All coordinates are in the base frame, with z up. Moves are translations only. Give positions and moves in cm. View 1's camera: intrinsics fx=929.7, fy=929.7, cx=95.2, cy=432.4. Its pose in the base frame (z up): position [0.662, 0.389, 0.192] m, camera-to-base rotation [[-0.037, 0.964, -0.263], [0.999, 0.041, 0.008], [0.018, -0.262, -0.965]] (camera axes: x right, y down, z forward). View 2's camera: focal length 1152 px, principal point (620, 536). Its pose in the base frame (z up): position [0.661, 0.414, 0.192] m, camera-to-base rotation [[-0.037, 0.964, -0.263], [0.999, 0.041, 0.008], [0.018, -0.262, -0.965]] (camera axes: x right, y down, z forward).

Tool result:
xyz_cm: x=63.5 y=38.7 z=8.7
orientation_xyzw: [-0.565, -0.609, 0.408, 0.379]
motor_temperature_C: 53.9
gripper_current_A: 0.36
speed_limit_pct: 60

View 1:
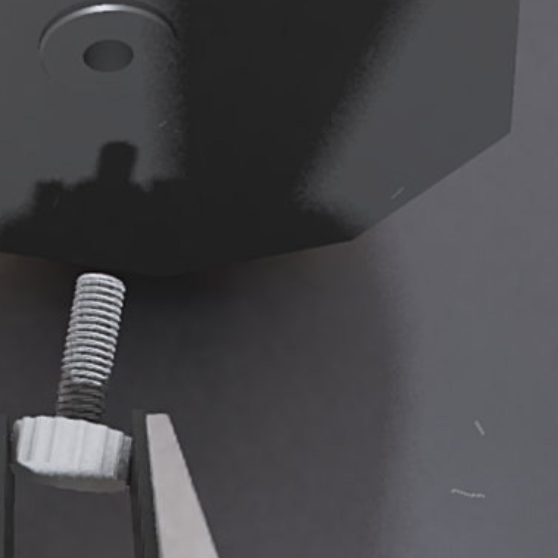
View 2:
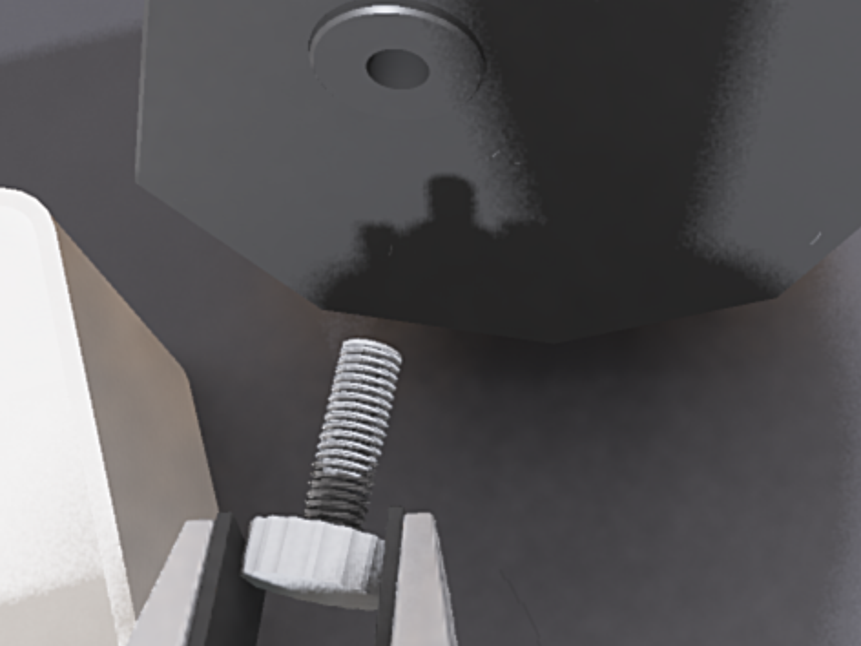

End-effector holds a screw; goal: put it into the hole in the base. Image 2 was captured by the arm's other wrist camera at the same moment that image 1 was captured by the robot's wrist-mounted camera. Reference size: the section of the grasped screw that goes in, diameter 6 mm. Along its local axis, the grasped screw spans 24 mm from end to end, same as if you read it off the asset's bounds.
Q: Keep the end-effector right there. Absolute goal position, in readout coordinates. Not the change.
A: x=63.5 y=38.7 z=8.7
